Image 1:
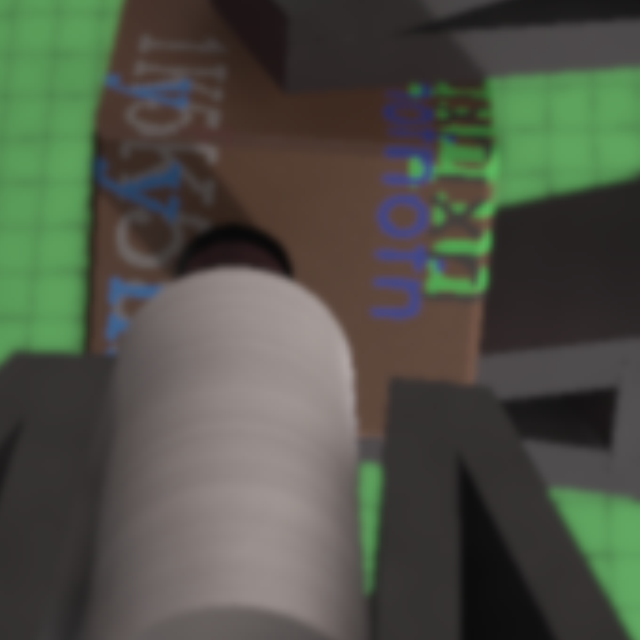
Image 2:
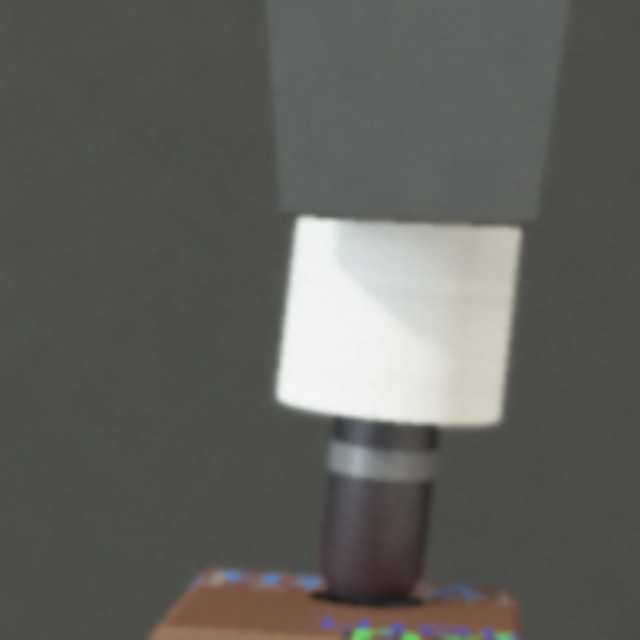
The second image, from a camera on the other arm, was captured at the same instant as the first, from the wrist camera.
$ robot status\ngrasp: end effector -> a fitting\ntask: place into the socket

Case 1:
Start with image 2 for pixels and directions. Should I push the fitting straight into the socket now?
Not yet. Swing the fitting's back end 2° left and 3° away from the camera, pivoting on its tip. Then slide it straight in.
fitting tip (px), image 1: (232, 279)
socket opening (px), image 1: (234, 276)
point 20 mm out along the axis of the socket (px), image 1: (211, 497)
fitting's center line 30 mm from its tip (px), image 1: (228, 620)
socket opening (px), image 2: (367, 599)
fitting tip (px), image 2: (367, 593)
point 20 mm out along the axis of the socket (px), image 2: (396, 232)
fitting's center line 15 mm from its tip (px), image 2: (399, 319)
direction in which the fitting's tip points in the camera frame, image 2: [-0.11, 0.99, -0.04]
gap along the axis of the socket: 0.000 m
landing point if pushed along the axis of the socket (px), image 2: (367, 598)
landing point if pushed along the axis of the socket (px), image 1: (233, 276)
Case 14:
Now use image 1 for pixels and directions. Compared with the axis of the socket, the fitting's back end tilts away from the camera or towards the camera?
towards
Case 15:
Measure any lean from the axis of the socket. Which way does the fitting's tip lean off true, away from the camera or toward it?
Away
